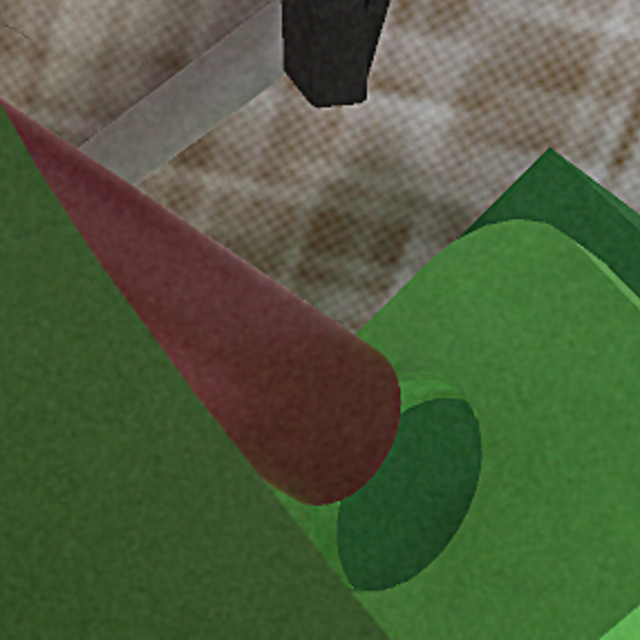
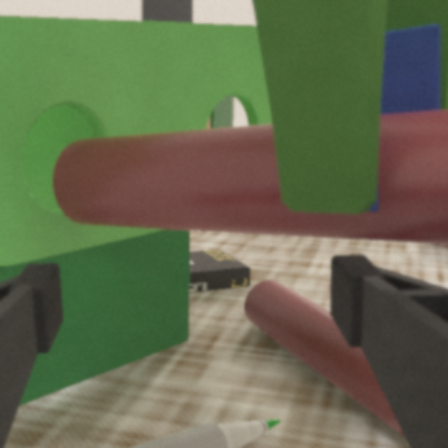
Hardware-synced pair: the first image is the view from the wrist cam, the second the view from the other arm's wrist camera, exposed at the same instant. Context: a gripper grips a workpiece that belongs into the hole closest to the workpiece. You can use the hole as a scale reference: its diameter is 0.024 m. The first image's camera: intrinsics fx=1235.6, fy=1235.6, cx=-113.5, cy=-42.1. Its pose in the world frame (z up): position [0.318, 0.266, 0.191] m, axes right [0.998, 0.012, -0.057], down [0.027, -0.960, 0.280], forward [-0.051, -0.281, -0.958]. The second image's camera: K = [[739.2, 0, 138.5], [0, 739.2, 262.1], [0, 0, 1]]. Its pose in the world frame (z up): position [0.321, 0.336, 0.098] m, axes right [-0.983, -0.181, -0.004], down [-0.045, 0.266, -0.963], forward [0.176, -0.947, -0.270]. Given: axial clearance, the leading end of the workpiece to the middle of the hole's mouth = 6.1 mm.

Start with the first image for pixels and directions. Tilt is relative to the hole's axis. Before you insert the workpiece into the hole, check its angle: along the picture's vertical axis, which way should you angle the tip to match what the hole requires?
Down
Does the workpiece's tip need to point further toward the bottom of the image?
Yes
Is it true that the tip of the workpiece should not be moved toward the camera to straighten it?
No
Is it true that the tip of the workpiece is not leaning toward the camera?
Yes
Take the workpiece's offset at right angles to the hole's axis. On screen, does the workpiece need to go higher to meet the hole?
No
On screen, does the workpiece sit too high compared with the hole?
Yes
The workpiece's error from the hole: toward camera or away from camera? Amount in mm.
Away from camera, 4 mm.
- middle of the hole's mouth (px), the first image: (386, 476)
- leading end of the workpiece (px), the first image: (331, 420)
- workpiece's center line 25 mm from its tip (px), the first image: (162, 312)
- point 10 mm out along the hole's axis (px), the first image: (315, 427)
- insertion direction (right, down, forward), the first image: [0.81, 0.58, 0.12]
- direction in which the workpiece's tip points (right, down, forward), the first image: [0.80, 0.55, 0.24]
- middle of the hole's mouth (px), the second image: (68, 159)
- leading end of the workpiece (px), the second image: (87, 182)
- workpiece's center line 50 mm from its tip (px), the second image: (272, 179)
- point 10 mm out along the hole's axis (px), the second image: (98, 163)
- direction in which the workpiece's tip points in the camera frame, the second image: [-0.68, -0.07, 0.73]
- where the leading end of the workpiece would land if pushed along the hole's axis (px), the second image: (69, 179)
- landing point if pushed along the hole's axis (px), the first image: (372, 449)
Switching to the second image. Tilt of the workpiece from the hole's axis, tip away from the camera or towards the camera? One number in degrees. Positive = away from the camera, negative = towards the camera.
2.4
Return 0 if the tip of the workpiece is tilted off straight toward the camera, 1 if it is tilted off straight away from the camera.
1
